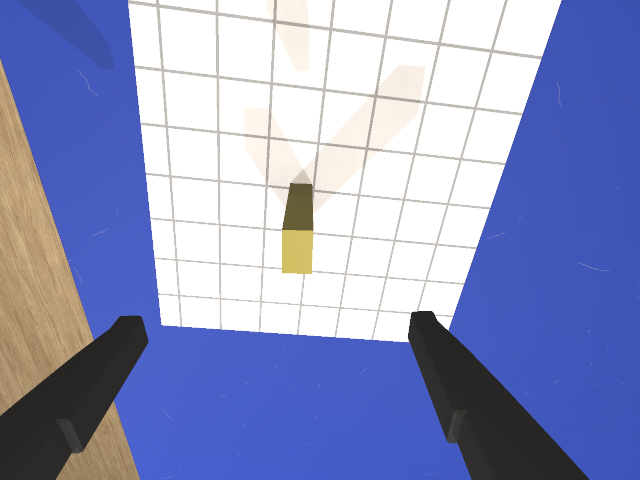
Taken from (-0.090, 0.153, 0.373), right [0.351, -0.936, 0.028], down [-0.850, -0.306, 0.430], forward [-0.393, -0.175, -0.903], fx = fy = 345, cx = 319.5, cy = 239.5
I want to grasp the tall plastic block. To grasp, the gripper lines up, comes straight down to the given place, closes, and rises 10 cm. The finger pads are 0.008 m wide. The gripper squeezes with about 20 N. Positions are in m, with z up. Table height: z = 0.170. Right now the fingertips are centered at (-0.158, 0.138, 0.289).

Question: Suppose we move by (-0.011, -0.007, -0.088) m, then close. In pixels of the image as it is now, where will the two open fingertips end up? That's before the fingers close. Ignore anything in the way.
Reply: (224, 240) and (369, 238)

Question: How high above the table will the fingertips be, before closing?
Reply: 0.031 m

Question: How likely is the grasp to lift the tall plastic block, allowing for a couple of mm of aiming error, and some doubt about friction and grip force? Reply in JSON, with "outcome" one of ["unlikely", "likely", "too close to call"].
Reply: {"outcome": "likely"}
